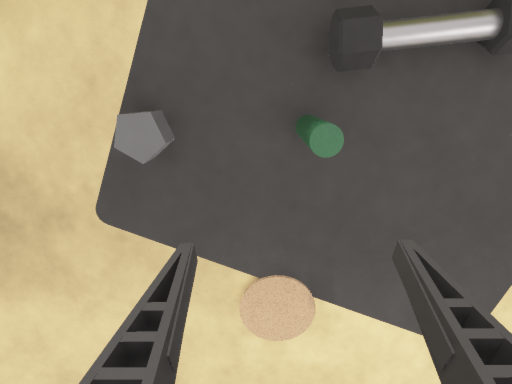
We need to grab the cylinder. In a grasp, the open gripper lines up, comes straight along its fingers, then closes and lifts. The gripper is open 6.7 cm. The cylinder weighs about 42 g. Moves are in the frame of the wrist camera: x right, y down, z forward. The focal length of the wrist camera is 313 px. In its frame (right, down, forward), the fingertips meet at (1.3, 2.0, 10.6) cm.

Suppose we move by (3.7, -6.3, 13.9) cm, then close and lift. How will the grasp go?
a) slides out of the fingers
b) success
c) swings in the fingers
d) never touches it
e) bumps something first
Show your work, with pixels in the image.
Open fingertips: (277, 138) and (363, 136)
Their height above the table: 7.6 cm
Way in: clear.
The fingers overlap it by 2.5 cm from their tips.
Width at the pads: 2.4 cm
Once gripped, the pads press on it head-on.
Weight: about 42 g
Center of mass: (315, 132)
The pads can hold that.
Answer: b
